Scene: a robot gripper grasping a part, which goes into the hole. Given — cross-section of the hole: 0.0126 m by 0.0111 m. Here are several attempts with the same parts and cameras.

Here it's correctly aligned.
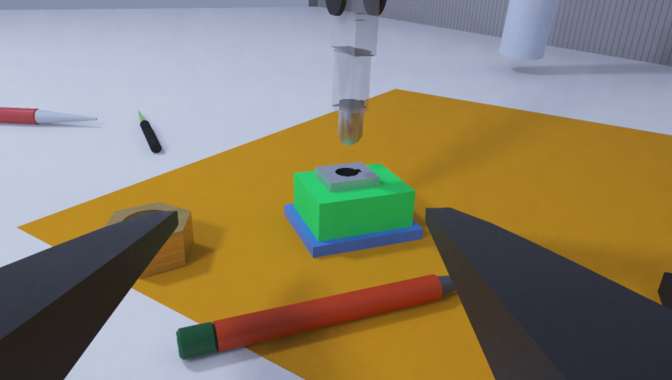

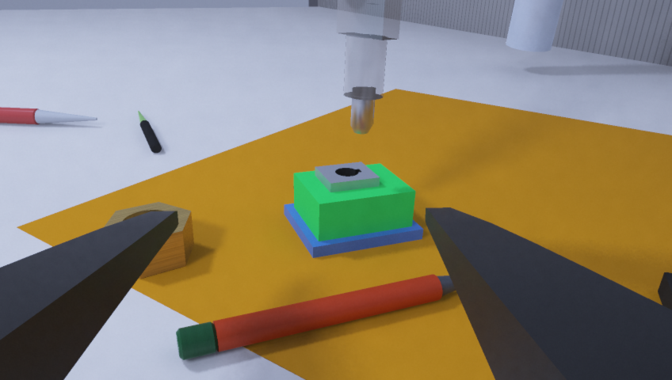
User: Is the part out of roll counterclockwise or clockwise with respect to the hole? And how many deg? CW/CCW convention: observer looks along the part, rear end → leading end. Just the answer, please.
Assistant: counterclockwise, 20°
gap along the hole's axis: 21 mm

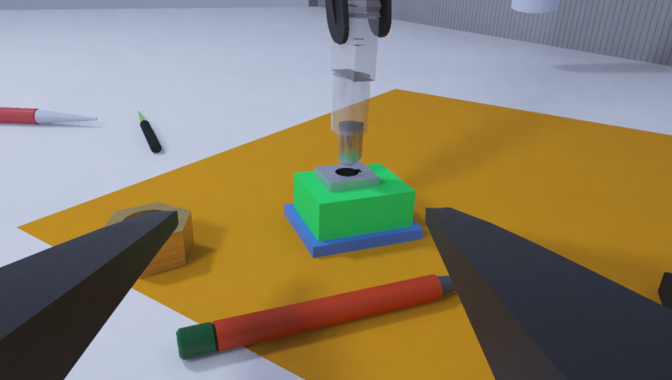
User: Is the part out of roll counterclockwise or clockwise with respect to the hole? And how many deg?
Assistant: 0°
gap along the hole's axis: 4 mm

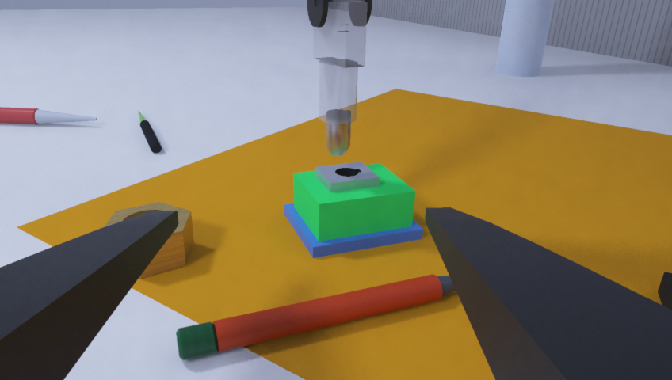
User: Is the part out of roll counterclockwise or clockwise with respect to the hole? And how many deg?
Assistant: counterclockwise, 9°
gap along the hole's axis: 10 mm

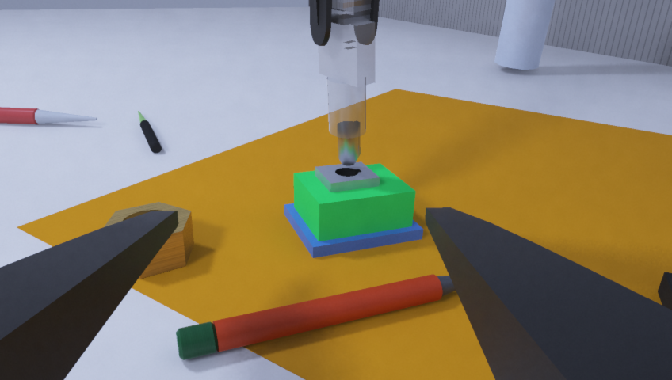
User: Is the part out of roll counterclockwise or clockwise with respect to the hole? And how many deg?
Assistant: counterclockwise, 16°
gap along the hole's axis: 3 mm

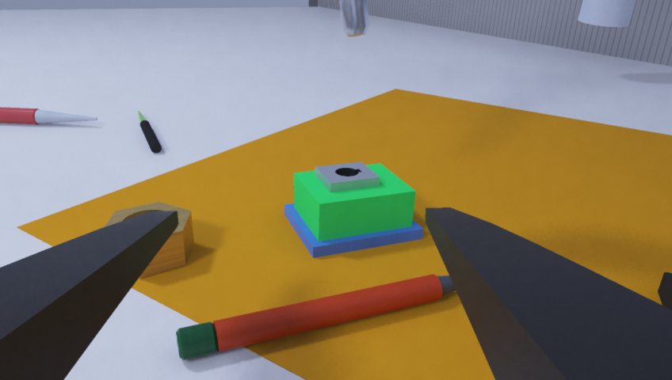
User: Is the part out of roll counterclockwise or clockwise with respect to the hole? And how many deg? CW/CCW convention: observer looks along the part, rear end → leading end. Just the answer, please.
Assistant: clockwise, 12°
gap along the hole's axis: 63 mm

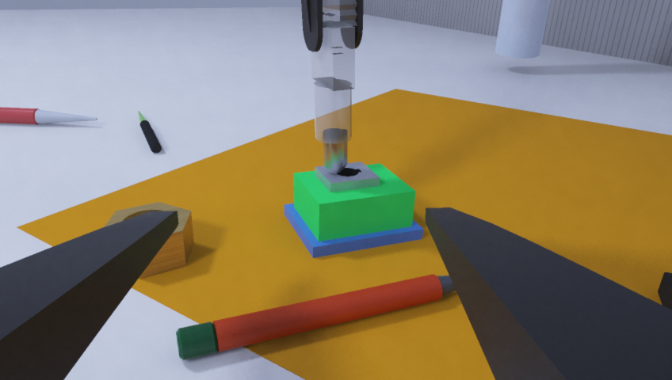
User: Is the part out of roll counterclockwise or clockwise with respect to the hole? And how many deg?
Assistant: 0°
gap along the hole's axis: 1 mm

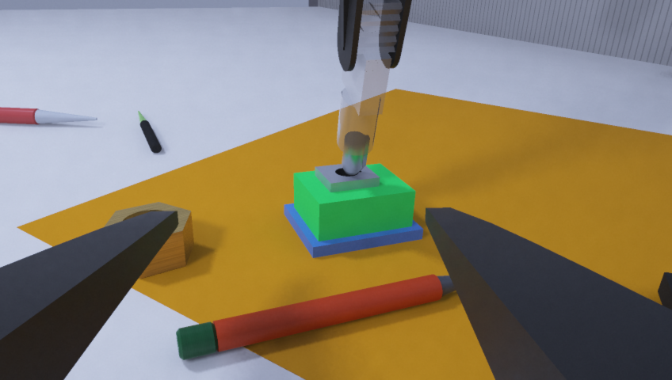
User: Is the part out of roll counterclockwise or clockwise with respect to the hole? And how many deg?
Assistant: clockwise, 6°
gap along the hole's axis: 1 mm
